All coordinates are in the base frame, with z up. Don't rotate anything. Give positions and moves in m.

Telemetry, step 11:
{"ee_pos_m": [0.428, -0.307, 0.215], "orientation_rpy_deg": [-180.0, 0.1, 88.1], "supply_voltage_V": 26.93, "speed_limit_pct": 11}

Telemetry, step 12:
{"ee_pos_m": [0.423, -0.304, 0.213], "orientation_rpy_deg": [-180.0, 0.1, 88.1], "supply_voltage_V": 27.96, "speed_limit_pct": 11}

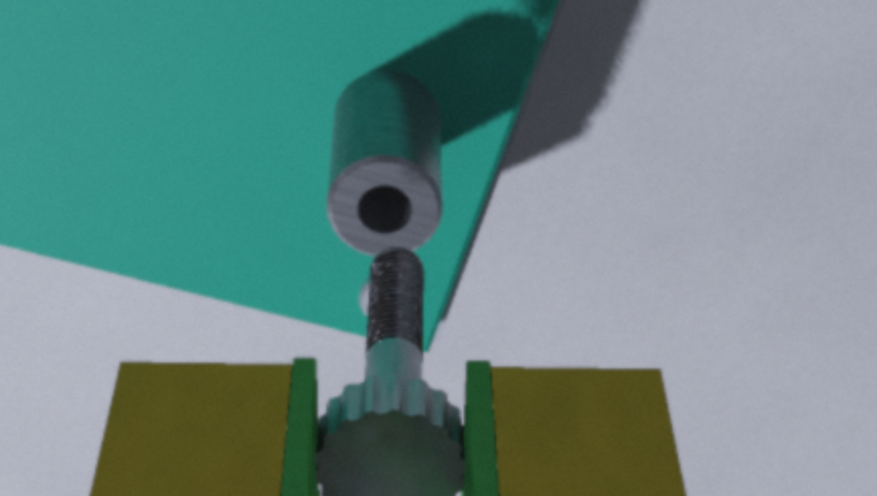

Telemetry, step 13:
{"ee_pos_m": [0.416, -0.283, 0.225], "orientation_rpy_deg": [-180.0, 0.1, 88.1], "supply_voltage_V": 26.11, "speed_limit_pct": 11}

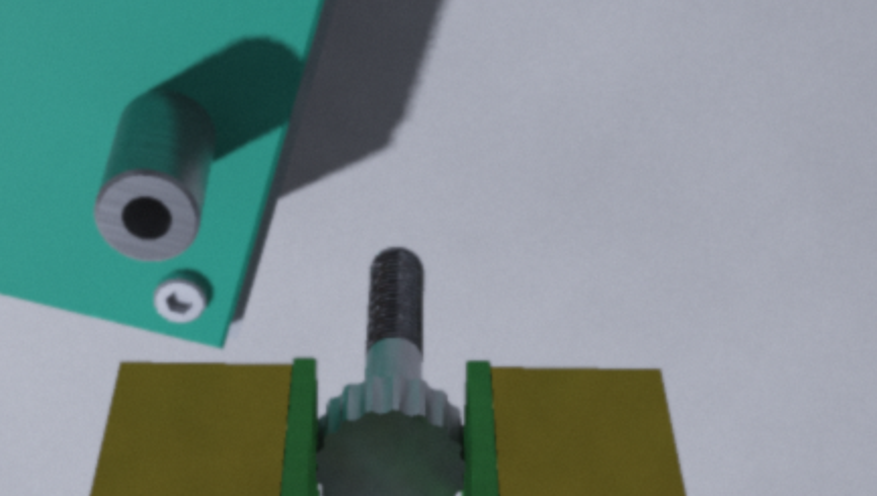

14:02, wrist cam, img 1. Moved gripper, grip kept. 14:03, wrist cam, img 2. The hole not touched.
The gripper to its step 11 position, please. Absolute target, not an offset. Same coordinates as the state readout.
[0.428, -0.307, 0.215]
